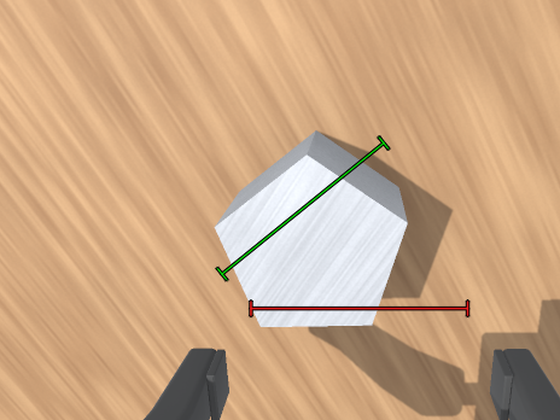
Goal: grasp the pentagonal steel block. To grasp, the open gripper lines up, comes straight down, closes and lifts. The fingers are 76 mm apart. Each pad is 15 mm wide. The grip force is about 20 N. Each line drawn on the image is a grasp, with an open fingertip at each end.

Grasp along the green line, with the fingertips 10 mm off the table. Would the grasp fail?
No.
